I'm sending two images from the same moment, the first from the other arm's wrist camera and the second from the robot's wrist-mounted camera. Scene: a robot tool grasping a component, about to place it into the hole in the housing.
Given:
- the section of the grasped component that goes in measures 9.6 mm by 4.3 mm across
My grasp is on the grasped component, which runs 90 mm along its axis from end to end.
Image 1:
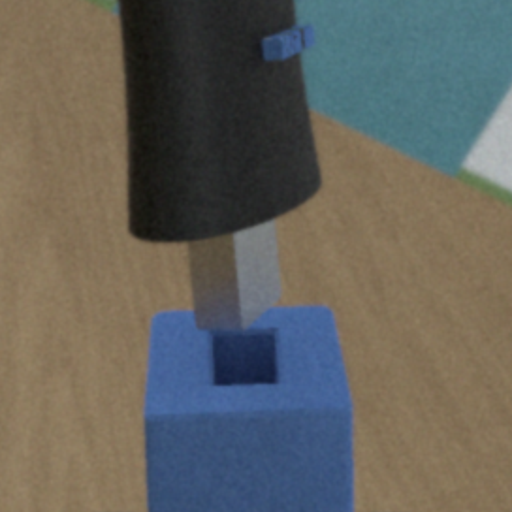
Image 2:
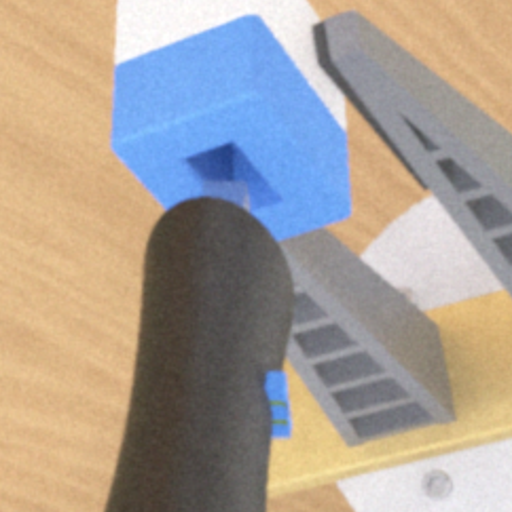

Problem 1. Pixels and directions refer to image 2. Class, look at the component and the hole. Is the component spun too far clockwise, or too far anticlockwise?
clockwise

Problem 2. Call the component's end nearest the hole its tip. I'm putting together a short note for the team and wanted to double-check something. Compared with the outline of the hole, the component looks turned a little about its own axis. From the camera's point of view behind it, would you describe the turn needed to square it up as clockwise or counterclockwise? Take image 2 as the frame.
Counterclockwise

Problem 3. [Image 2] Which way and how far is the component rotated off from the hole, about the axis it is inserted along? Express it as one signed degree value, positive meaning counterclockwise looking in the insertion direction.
-23°

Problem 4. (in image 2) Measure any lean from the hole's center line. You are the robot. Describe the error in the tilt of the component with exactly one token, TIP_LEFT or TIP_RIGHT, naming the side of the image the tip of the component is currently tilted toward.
TIP_RIGHT

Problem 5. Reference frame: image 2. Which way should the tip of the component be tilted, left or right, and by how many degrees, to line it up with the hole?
Left, 6 degrees

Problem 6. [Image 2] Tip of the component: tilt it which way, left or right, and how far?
6° to the left

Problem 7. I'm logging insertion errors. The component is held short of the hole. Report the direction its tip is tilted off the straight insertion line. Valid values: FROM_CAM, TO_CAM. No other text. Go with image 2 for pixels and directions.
FROM_CAM

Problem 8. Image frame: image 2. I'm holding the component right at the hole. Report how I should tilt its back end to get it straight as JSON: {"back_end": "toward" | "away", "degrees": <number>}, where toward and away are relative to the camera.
{"back_end": "away", "degrees": 3}

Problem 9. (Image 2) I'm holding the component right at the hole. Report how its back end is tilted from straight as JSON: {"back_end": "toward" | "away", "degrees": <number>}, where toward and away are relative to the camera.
{"back_end": "toward", "degrees": 3}
